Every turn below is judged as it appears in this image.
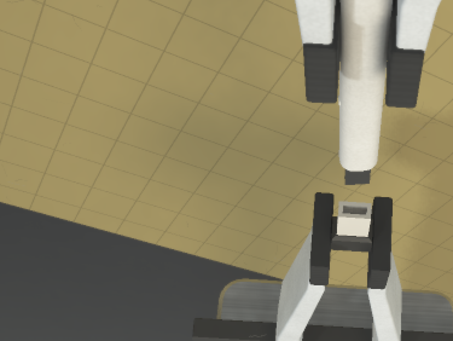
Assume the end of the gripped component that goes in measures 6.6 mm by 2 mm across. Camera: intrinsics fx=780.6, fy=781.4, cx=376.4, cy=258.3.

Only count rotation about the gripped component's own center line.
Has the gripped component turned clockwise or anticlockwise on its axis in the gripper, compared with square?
Anticlockwise
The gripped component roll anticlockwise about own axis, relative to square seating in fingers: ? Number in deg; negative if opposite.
7
